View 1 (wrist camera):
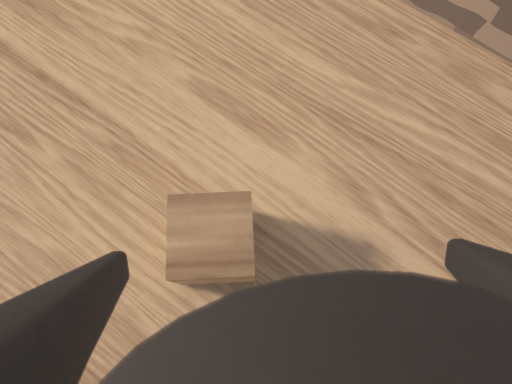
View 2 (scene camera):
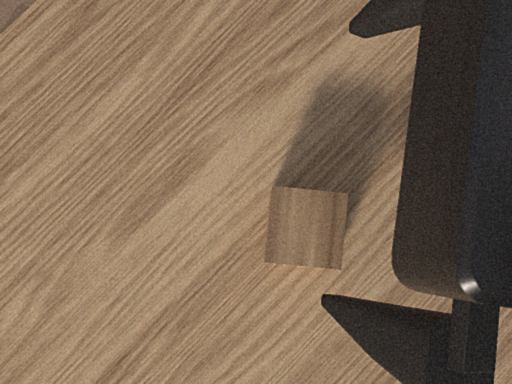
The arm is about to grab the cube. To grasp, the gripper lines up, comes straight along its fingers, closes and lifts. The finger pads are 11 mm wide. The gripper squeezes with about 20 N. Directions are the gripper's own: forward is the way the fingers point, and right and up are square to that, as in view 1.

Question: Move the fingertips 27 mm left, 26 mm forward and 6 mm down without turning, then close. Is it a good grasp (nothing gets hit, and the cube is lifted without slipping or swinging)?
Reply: Yes
